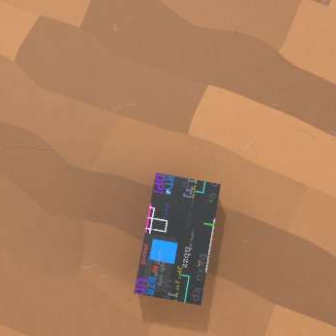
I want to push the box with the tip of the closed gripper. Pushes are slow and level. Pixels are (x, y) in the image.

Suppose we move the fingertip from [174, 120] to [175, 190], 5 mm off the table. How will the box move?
It slides along with almost no turn.

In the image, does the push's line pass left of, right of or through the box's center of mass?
Through it

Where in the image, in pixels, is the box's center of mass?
[177, 237]

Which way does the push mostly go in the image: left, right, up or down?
down
